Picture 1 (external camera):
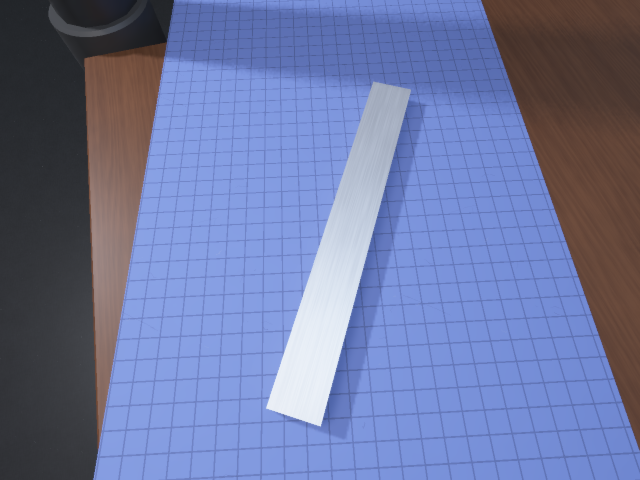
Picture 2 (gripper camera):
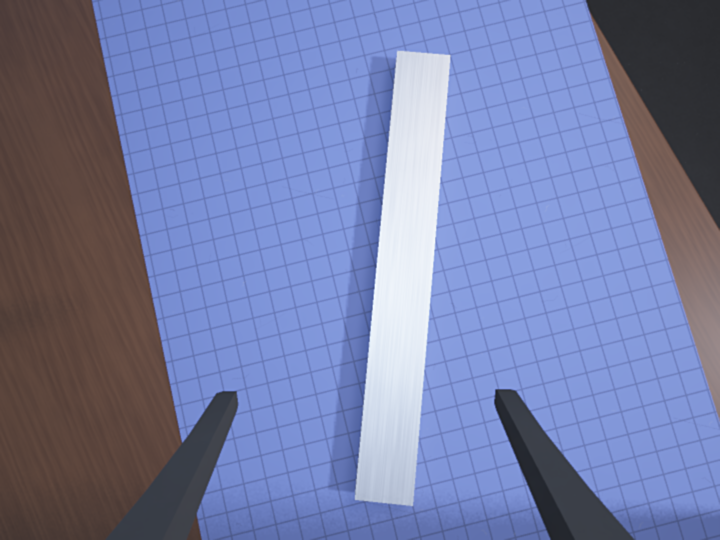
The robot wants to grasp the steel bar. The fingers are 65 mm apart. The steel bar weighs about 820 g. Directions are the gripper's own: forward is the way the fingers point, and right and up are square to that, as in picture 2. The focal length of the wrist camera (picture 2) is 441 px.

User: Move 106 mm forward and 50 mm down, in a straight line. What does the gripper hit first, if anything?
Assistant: Nothing
